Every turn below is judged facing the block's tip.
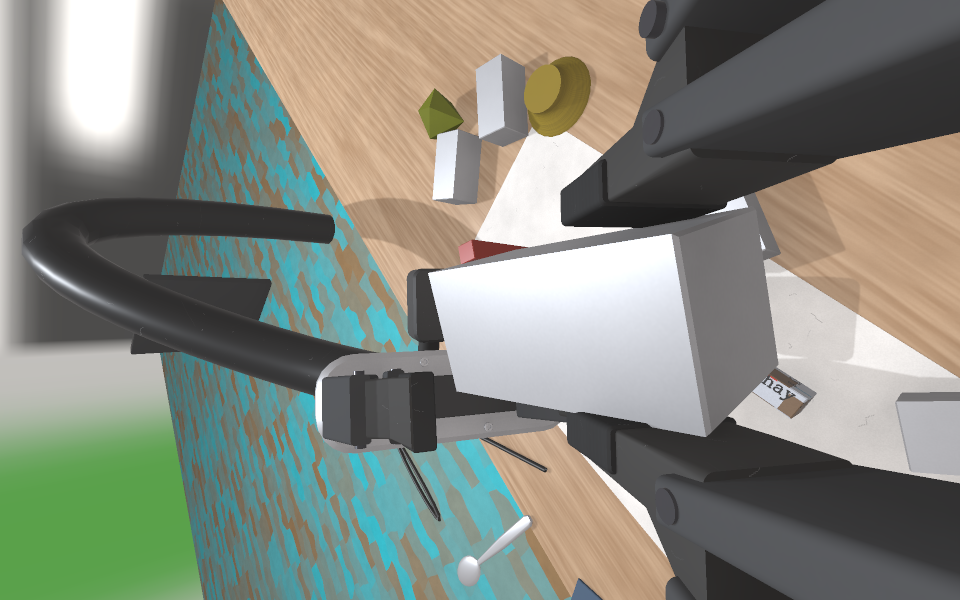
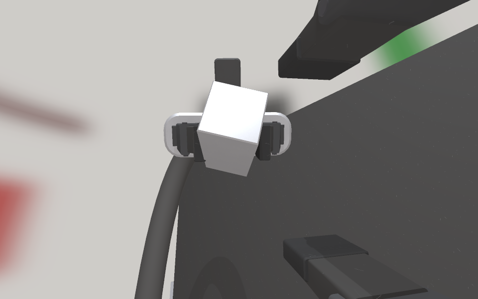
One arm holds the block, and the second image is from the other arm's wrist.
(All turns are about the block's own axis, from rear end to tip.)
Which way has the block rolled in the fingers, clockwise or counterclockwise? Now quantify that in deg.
15° clockwise

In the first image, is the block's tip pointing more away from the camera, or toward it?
Away

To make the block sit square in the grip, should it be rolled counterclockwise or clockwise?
Counterclockwise
